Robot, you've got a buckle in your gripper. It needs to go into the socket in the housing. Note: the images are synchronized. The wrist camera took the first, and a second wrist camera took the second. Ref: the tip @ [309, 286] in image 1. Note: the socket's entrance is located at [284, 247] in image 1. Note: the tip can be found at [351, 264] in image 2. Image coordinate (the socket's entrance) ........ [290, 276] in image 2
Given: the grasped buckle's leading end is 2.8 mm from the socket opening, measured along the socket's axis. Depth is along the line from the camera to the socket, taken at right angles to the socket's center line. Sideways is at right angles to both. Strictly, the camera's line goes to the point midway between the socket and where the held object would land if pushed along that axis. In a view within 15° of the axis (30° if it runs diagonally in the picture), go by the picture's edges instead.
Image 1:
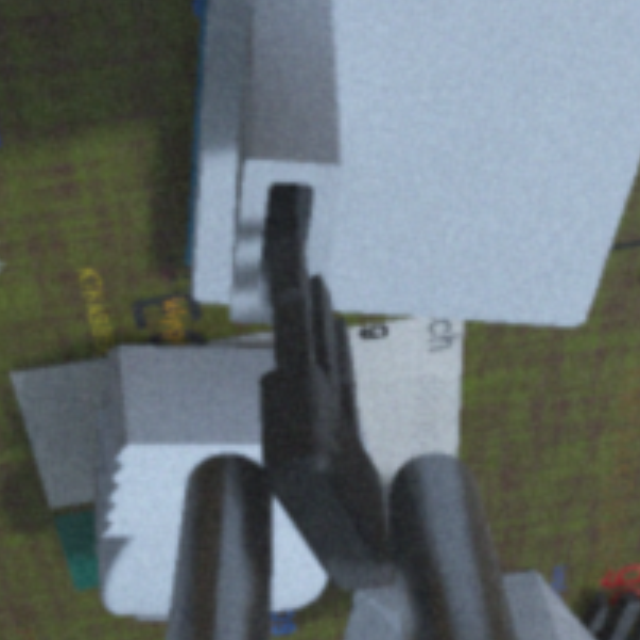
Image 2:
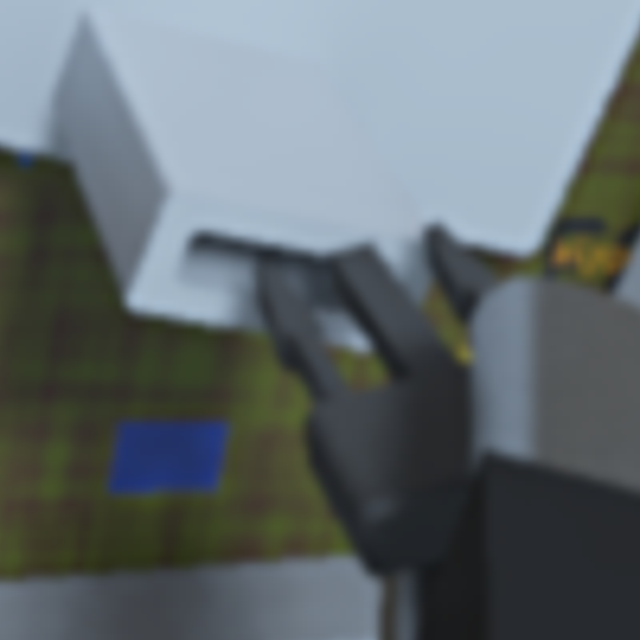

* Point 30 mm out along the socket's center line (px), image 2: [386, 457]
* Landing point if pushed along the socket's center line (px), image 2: [342, 249]

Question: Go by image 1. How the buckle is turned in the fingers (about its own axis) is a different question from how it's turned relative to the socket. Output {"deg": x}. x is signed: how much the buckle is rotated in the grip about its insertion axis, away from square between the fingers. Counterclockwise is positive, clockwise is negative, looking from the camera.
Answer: {"deg": 22}

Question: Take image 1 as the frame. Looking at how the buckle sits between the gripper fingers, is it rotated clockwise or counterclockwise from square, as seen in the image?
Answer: Counterclockwise
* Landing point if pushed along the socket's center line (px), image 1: [309, 272]
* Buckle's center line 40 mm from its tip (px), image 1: [329, 525]
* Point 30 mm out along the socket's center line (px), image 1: [284, 413]

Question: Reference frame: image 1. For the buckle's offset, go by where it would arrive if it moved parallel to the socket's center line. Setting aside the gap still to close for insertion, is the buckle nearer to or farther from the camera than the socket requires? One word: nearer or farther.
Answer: farther

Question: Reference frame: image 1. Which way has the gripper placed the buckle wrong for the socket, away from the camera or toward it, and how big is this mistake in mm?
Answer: Away from the camera, 4.7 mm.
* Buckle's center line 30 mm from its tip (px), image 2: [465, 432]
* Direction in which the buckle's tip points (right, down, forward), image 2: [-0.36, -0.38, 0.85]

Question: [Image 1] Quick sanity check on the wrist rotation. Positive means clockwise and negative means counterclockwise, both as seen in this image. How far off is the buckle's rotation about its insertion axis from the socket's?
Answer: -27°
